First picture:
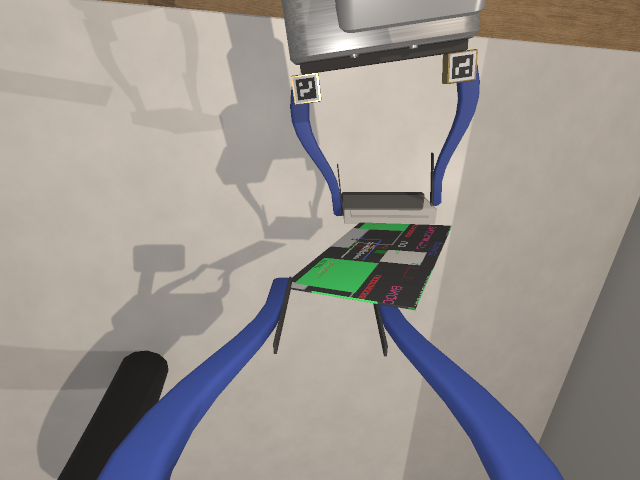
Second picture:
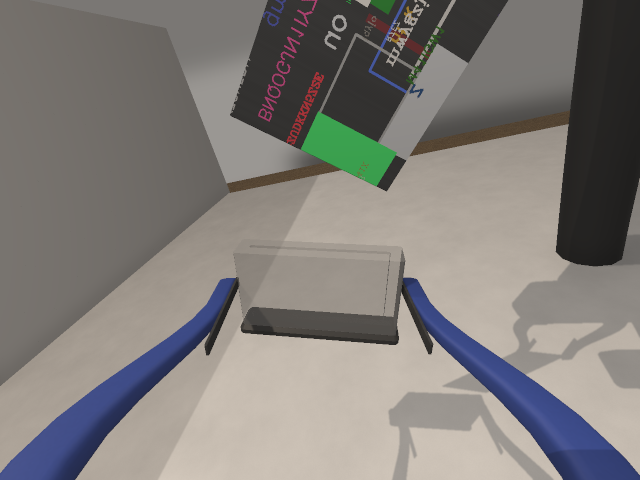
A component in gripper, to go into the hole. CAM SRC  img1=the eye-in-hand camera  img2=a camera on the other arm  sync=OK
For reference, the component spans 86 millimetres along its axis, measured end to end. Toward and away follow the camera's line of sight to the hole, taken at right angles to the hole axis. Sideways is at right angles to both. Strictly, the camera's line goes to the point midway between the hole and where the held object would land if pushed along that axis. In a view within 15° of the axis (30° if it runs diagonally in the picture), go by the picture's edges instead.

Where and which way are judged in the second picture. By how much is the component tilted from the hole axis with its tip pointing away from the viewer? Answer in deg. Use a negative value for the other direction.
+4
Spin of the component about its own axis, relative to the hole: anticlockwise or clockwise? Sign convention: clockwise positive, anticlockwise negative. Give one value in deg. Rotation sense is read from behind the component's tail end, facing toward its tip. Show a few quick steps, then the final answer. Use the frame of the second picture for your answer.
Across its tip, its midline runs from (234, 117) to (382, 189)
Matched to the hole, that would run from (238, 116) to (384, 193)
So it's rolled about 8° anticlockwise
Final answer: -8
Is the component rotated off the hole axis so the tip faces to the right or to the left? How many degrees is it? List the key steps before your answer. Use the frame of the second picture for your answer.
Tip at (313, 155)
30 mm back along its center line: (360, 56)
If it were straight, that would be at (311, 43)
The difference has a component of 49.4 px to the right
At about 3.69 px/mm, that's 49.4 / 3.69 = 13.4 mm
Its tail end leans asin(13.4 / 30) = 27° that way, so its tip points to the left
Final answer: 27° left
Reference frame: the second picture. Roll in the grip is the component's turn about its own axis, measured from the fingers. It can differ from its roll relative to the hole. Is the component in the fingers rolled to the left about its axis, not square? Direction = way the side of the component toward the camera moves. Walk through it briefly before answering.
Across its tip, its midline runs from (234, 117) to (382, 189)
Square in the fingers, that would run from (237, 116) to (384, 193)
So it's rolled about 8° to the right
Final answer: No
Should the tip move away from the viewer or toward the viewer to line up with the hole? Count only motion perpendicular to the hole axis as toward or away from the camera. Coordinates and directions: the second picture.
Away
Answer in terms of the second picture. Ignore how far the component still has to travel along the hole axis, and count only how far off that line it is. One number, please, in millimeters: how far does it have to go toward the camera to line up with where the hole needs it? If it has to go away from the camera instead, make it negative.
-8.2 mm
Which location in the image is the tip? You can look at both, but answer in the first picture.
(402, 224)
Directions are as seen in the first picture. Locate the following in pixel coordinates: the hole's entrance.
(389, 216)
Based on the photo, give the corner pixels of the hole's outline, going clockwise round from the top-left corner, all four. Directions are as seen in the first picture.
(351, 214), (428, 215), (428, 217), (351, 217)
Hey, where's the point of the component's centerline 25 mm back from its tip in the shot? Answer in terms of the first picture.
(390, 239)
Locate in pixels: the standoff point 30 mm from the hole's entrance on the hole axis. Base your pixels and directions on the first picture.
(398, 232)
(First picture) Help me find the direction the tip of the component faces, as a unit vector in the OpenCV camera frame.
[0.48, -0.34, 0.81]
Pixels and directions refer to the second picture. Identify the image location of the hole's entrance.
(318, 249)
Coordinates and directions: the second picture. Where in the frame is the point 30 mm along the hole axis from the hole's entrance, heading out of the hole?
(317, 173)
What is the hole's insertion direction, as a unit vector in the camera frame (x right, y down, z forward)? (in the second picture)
[0.01, 0.90, 0.44]
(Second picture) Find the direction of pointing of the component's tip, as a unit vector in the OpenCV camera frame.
[-0.44, 0.78, 0.44]
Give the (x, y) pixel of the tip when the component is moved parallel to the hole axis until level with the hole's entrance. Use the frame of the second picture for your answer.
(314, 260)
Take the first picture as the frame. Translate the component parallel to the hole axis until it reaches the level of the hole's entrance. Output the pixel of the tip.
(391, 205)
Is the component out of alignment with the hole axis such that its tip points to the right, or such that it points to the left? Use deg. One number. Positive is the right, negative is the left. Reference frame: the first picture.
+23
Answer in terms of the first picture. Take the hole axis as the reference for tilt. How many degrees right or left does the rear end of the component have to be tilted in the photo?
23° right.
